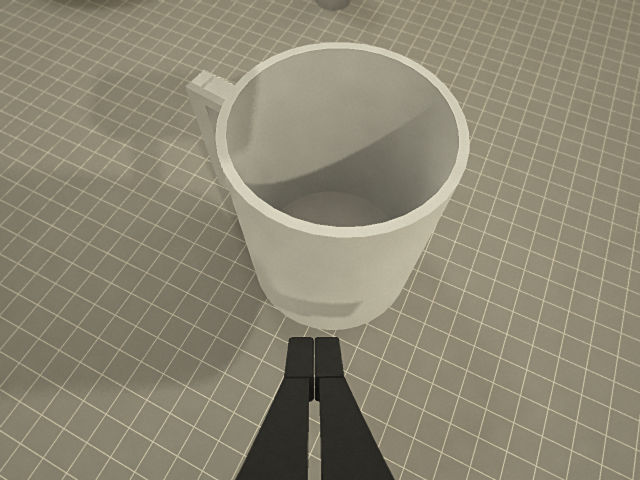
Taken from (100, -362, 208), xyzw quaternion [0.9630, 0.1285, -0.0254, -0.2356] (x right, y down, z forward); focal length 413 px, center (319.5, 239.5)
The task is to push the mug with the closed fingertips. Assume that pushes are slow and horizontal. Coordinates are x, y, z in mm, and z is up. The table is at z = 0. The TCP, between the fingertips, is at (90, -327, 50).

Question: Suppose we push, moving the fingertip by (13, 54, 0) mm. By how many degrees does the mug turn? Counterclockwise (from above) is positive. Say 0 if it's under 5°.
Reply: 24

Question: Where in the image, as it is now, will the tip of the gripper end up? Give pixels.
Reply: (376, 235)

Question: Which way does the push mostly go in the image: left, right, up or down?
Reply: up

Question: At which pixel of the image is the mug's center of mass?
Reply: (324, 208)

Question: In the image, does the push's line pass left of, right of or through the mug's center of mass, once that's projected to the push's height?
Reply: Right of it

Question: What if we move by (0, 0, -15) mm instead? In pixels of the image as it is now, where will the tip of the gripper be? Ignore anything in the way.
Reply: (314, 356)

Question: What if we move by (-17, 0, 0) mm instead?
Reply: (271, 336)

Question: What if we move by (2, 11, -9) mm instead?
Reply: (326, 329)
